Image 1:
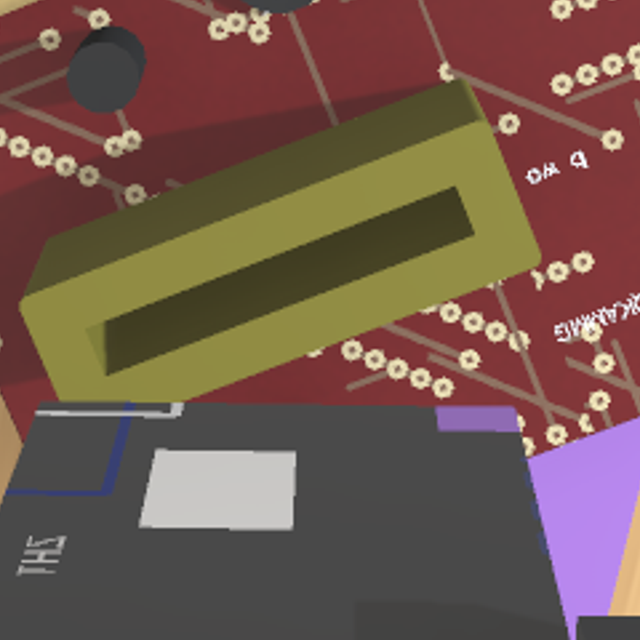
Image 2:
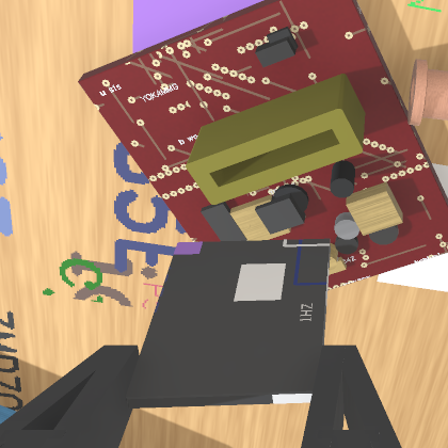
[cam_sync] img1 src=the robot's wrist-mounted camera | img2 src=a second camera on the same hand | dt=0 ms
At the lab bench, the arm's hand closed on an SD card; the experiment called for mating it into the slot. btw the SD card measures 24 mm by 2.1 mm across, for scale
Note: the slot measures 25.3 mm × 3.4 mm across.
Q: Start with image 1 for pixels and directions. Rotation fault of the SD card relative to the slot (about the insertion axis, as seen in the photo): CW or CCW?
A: CW
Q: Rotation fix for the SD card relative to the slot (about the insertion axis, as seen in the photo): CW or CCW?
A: CCW
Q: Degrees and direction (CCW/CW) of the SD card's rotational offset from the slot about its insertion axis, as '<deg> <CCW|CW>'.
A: 22 CW
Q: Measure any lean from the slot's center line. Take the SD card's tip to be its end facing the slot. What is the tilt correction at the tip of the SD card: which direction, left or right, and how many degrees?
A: Left, 2°
